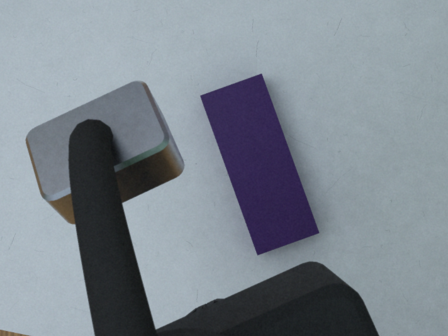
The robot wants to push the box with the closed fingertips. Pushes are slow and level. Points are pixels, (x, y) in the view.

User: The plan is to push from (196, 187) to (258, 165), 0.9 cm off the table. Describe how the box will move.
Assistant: It slides along with almost no turn.
